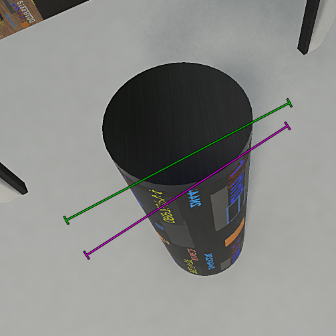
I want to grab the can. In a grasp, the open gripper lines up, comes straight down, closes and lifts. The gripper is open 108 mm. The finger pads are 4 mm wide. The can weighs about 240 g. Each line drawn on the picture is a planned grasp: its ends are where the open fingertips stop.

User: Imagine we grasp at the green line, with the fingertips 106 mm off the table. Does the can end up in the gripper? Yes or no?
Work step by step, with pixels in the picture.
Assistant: Open fingertips: (66, 220) and (289, 102)
Way in: clear.
The fingers overlap it by 28 mm from their tips.
Width at the pads: 52 mm
Once gripped, the pads press on it head-on.
Weight: about 240 g
Center of mass: (196, 197), 3 mm horizontally from the middle of where it's gripped
The pads can hold that.
Answer: Yes
